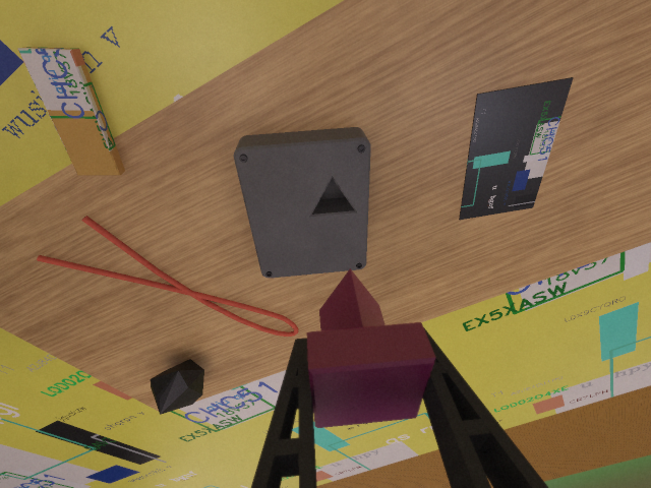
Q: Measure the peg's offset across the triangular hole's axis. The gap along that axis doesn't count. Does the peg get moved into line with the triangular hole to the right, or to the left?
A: right
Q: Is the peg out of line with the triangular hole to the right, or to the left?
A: left
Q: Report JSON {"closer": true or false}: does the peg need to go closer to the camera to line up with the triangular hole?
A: {"closer": true}
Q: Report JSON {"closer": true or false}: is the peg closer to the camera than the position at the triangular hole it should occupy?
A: {"closer": false}
